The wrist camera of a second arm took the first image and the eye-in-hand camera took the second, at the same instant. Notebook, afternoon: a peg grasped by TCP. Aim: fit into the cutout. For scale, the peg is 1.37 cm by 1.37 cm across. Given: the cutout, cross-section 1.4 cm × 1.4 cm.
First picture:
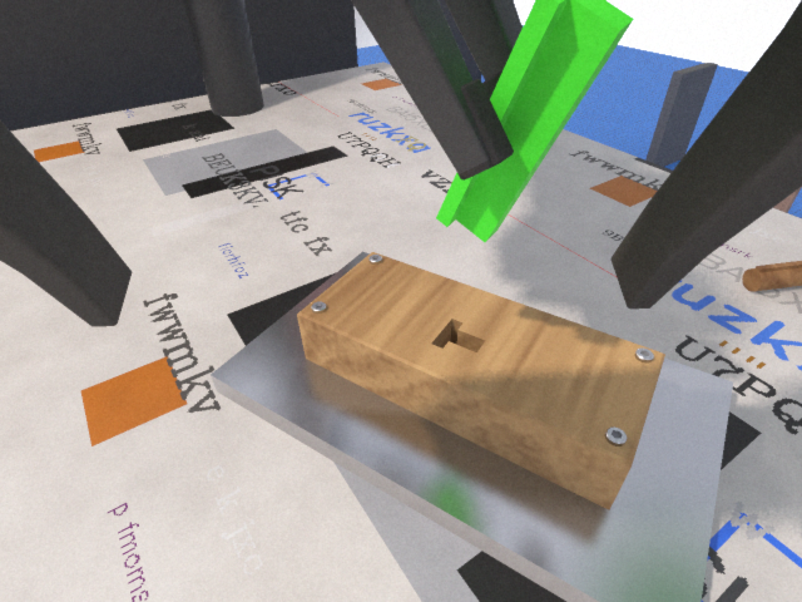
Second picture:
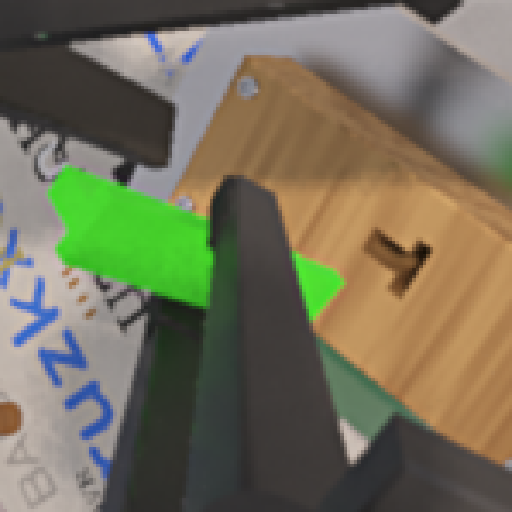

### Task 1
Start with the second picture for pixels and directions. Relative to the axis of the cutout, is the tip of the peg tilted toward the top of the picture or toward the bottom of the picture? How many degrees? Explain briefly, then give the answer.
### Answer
Tip at [304, 285]
50 mm back along its center line: [106, 216]
If it were straight, that would be at [154, 336]
The difference has a component of 131.2 px toward the top of the picture
At about 6.38 px/mm, that's 131.2 / 6.38 = 20.6 mm
Its back end leans asin(20.6 / 50) = 24° that way, so its tip points toward the bottom of the picture
So: Down, 24°
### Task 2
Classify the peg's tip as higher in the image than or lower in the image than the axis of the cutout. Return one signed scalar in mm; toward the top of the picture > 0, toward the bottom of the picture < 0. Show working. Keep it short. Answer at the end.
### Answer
Tip at [304, 285], cutout at [392, 256]
Gap along the axis ≈ 42.6 mm
Pushed straight in, it lands at [392, 256]
Its miss has a component of 0.0 px toward the top of the picture
Scale that way ≈ 4.51 px/mm
Offset = 0.0 / 4.51 = 0.0 mm
So: 0.0
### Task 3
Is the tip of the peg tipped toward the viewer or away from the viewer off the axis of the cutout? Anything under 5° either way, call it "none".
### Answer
Toward
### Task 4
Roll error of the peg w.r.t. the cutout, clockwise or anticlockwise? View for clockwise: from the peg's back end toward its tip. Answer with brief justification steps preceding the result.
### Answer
Across its tip, its midline runs from [282, 312] to [326, 259]
Matched to the cutout, that would run from [284, 313] to [325, 257]
So it's rolled about 5° clockwise
So: Clockwise
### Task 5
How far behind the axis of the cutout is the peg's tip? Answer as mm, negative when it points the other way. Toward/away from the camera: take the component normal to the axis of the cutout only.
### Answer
0.0
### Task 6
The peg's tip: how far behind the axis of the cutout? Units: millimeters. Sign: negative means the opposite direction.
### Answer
0.0
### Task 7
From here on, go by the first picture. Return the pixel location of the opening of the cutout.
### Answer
[461, 338]
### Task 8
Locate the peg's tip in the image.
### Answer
[470, 220]
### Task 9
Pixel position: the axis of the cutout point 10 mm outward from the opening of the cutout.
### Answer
[463, 314]
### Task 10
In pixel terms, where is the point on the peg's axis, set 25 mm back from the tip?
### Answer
[510, 149]
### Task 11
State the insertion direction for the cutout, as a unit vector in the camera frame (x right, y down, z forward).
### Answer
[0.02, 0.77, 0.63]
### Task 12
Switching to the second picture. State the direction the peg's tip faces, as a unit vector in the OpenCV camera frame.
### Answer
[0.67, 0.25, 0.70]
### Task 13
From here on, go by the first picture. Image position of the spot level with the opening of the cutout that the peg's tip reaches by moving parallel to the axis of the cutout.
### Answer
[461, 338]
